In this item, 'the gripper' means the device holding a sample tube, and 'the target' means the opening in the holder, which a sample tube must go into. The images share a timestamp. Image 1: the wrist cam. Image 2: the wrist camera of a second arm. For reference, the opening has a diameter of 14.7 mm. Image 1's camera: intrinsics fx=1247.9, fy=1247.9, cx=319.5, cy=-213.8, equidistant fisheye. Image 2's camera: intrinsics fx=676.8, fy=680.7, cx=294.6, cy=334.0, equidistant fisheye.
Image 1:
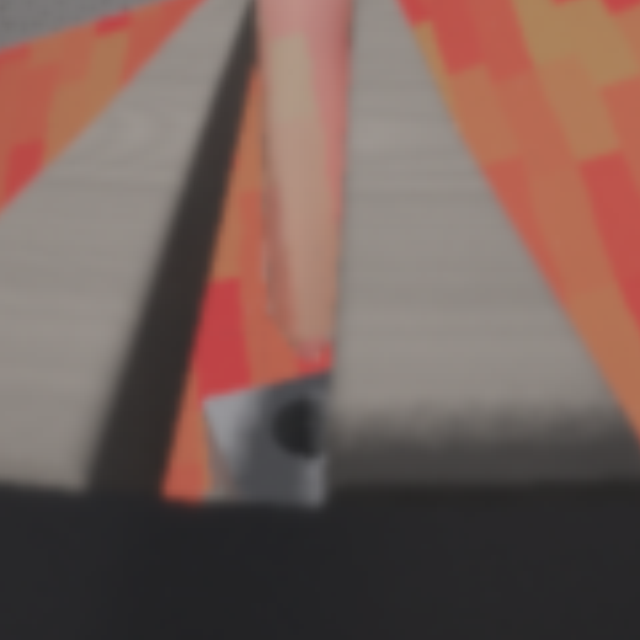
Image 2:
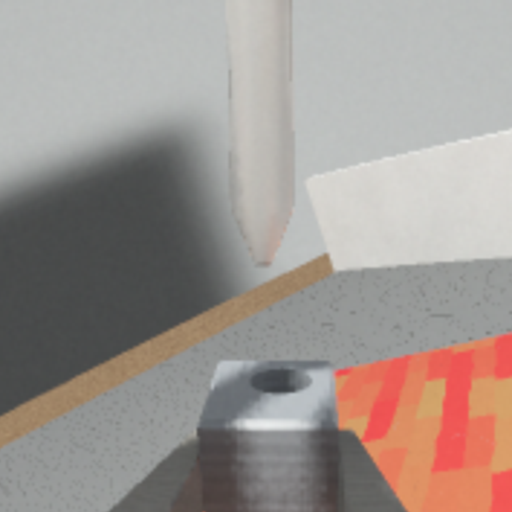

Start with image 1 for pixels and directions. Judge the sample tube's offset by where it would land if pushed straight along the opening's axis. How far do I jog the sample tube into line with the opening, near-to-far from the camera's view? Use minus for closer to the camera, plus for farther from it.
+8.2 mm
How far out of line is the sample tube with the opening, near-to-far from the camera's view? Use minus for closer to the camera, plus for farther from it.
-8.2 mm
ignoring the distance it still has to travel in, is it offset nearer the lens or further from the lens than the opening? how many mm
nearer the lens, 8.2 mm
